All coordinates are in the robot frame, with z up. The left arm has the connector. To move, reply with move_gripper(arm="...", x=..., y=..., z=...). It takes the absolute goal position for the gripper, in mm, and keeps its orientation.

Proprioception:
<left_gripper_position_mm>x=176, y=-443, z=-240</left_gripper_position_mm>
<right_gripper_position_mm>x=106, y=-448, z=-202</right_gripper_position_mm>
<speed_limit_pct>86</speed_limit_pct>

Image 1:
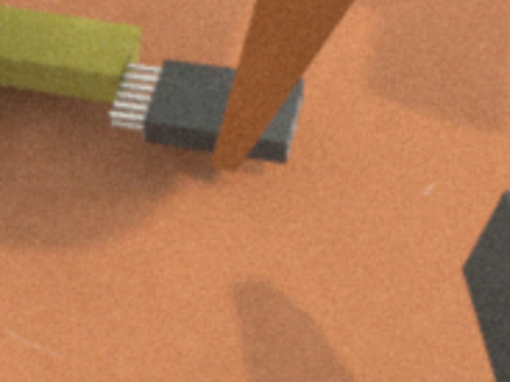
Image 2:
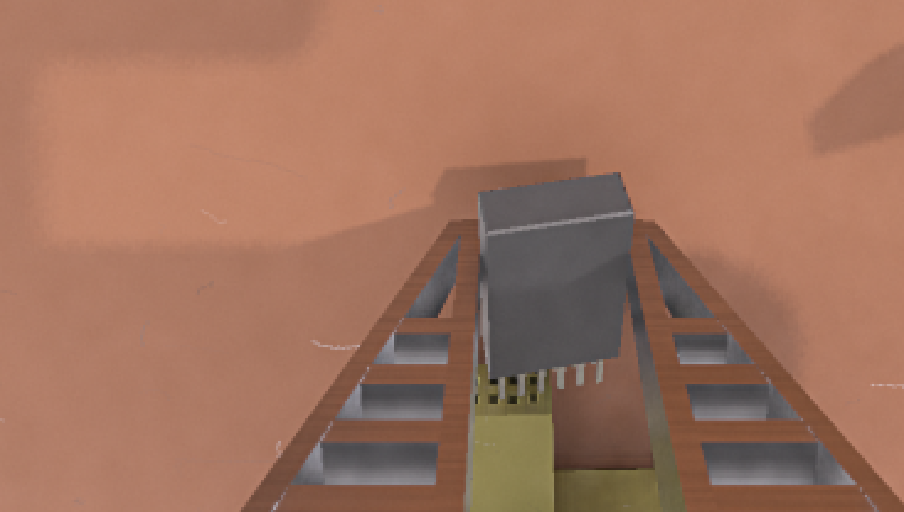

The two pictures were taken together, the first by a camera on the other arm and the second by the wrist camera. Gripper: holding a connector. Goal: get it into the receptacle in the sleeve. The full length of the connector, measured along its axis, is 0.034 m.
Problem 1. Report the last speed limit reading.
86%
